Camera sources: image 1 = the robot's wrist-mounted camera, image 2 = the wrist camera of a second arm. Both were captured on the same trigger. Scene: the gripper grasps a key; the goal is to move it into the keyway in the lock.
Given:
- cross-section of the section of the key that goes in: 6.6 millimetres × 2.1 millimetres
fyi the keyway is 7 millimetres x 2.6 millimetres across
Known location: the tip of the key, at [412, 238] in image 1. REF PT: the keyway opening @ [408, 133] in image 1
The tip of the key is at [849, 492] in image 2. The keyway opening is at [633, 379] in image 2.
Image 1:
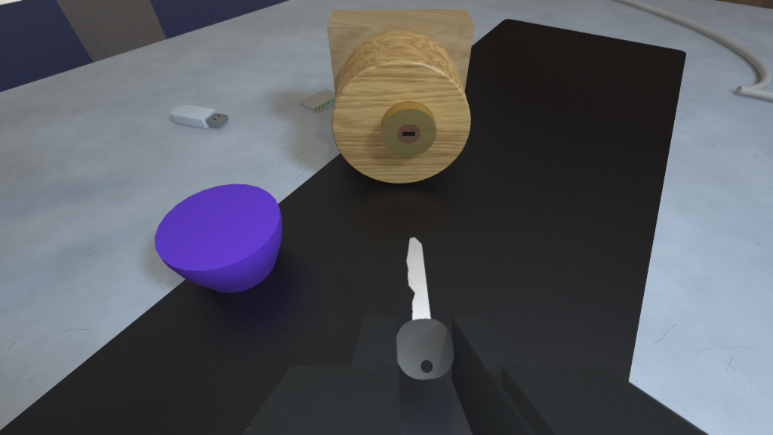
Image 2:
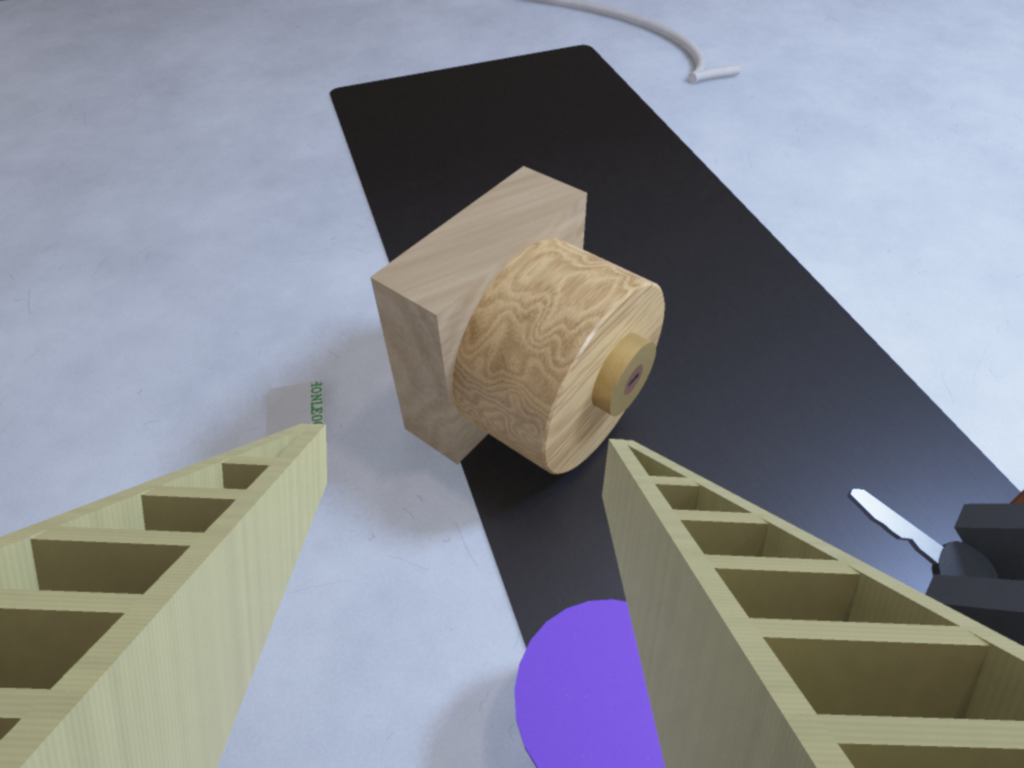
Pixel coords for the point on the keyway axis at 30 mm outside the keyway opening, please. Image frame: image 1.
[410, 167]

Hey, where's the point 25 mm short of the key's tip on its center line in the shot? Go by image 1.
[419, 301]

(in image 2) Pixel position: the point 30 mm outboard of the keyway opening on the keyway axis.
[707, 419]

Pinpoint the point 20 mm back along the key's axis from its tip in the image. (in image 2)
[905, 532]

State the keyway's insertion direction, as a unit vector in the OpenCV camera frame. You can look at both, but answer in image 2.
[-0.78, -0.46, 0.42]

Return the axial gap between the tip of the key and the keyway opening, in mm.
79.4

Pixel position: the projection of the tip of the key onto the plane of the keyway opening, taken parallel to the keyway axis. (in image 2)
[632, 376]

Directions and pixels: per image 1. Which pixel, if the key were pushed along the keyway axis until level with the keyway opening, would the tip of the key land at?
[406, 128]

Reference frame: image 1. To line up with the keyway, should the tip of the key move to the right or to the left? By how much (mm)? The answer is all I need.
1.2 mm right

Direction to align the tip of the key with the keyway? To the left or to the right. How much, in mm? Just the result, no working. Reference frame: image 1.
1.2 mm right

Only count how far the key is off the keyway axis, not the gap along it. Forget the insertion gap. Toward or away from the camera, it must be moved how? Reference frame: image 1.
Away from the camera

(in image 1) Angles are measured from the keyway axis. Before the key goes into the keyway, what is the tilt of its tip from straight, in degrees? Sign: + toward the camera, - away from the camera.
+18.1°

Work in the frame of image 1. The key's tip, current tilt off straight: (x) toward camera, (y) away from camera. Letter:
x

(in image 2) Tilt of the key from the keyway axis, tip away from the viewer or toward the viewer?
Toward

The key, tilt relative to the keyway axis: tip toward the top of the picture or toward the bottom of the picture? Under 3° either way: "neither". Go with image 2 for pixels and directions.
Up

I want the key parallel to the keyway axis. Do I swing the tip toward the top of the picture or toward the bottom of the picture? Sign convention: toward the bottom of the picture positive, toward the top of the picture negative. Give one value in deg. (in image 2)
+7.9
